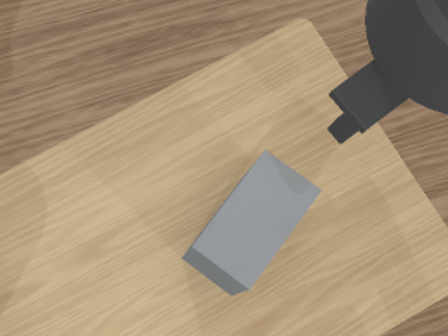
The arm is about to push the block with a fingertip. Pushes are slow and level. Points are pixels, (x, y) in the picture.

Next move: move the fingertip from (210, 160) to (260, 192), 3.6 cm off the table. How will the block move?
It slides, and turns clockwise by about 25° (seen from above).

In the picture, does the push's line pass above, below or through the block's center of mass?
Above it

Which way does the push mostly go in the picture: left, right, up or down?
right
